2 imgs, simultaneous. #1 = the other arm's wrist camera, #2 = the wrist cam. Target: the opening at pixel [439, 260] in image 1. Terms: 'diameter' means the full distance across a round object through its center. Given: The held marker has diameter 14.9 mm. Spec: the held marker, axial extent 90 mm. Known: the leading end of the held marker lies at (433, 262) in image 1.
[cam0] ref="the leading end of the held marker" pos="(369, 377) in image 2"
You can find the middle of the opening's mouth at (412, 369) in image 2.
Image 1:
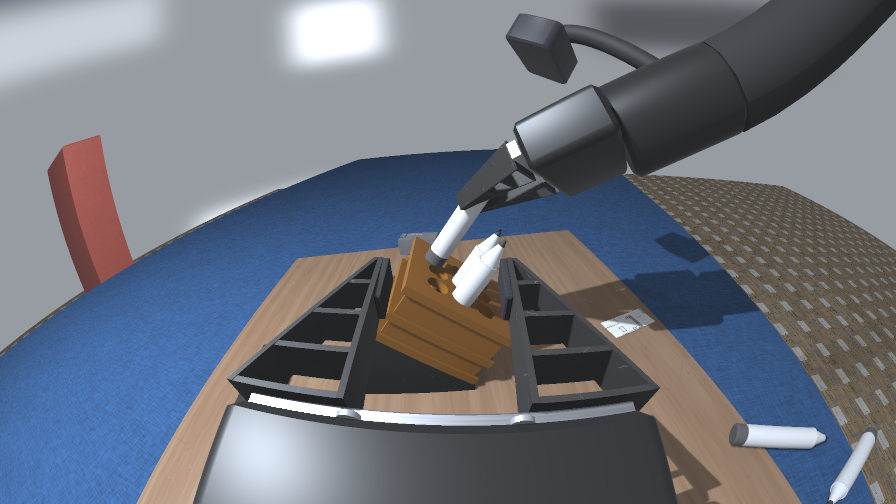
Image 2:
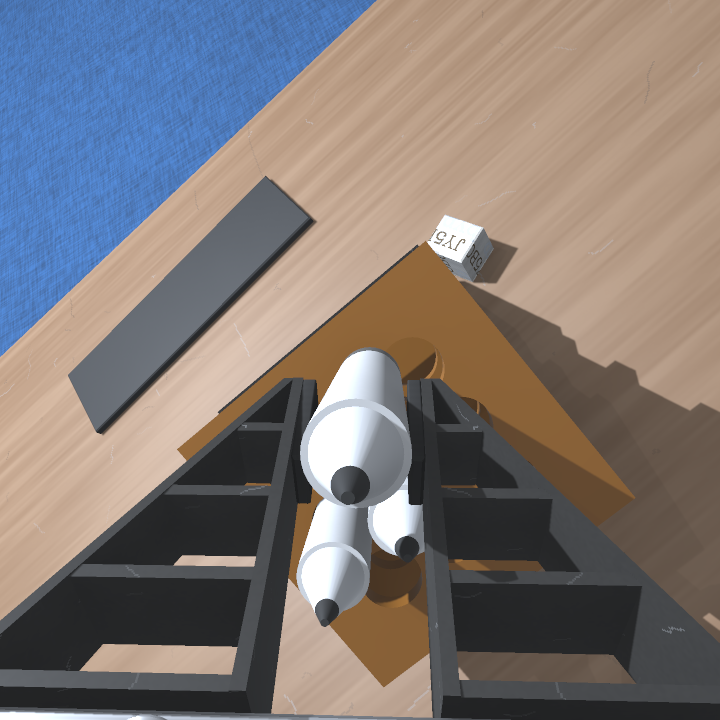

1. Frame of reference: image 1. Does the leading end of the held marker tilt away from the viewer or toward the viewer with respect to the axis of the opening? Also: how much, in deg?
0.0°
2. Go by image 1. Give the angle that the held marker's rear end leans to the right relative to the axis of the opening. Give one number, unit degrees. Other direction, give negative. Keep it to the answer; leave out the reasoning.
0.0
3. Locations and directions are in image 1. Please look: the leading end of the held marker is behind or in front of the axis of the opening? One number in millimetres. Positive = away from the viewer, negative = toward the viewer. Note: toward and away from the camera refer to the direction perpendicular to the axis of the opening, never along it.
-10
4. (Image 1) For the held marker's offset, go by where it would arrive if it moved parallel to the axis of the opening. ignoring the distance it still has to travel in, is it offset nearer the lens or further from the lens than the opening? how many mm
nearer the lens, 10 mm
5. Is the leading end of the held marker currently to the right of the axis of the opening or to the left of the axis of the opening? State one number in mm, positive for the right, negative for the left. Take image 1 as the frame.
-3
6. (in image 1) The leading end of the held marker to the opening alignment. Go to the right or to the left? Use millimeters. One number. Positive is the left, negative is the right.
-3
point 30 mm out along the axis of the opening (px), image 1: (460, 228)
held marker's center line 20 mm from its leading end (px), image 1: (448, 240)
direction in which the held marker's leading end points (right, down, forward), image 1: [-0.53, 0.78, 0.34]
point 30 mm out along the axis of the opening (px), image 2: (417, 389)
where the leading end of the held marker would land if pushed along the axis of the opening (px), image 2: (370, 377)
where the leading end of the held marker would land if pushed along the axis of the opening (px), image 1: (432, 262)
